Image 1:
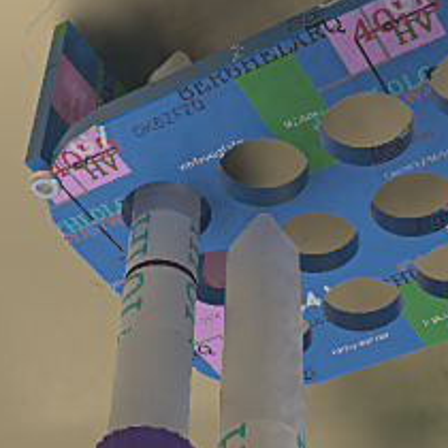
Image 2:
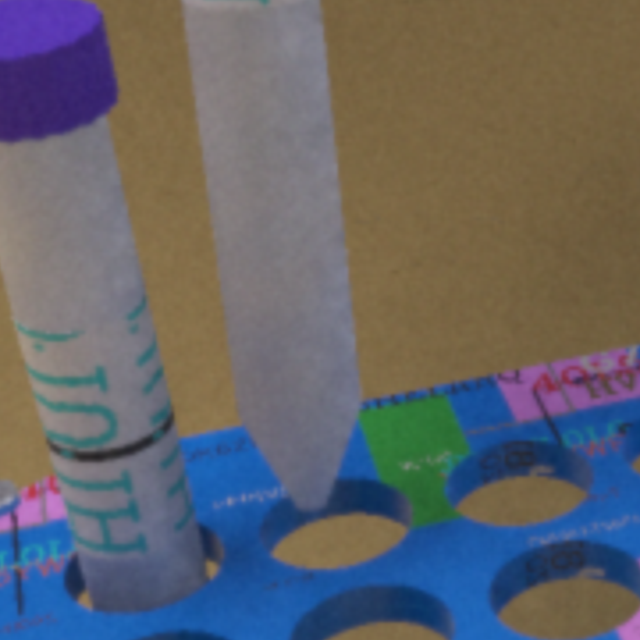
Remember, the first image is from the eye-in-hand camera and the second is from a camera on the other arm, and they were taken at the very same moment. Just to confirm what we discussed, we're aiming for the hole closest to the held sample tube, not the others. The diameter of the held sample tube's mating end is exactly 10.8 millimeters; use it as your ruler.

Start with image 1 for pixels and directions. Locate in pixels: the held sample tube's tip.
[263, 219]
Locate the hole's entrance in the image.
[263, 173]
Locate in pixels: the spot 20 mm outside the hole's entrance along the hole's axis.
[263, 268]
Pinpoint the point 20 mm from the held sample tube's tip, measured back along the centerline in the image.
[262, 305]
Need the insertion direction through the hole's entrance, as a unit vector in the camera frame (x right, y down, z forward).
[0.00, -0.72, 0.70]
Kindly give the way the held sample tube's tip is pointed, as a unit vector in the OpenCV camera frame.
[0.01, -0.62, 0.79]
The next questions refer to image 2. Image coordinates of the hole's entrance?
[336, 521]
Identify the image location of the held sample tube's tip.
[311, 503]
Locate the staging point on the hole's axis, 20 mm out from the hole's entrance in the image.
[305, 340]
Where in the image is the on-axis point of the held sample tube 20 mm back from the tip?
[287, 299]
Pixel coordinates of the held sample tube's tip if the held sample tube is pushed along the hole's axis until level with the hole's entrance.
[320, 551]
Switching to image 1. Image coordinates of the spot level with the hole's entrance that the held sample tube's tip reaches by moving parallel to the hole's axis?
[263, 195]
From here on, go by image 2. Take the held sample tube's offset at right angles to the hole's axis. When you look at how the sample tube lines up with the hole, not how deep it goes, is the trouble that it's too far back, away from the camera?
No
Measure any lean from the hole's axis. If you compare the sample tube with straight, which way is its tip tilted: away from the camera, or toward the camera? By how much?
Toward the camera, 7 degrees
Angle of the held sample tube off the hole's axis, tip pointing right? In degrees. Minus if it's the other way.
-3
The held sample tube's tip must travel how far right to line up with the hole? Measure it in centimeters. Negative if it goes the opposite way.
+0.2
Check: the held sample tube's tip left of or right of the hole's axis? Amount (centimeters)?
left, 0.2 cm
